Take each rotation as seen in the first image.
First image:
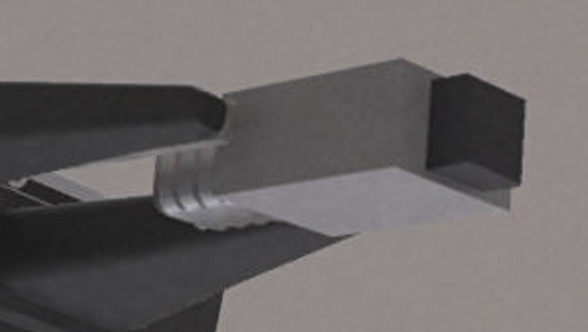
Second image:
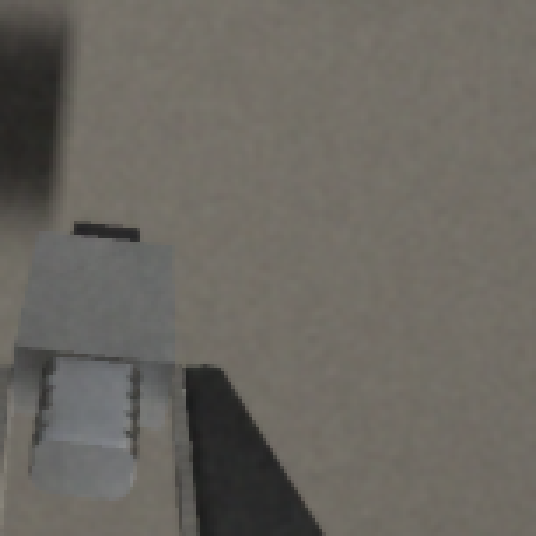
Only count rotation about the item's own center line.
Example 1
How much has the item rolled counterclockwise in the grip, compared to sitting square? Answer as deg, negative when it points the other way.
6
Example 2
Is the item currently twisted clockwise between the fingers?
no
